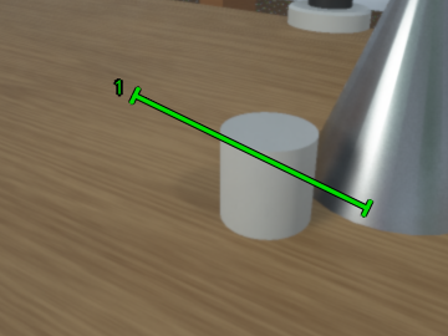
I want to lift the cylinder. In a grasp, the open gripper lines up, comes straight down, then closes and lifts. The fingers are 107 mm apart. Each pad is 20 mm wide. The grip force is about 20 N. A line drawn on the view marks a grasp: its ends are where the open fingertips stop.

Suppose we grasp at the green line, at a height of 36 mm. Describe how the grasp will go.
The fingers miss it, and close on air.
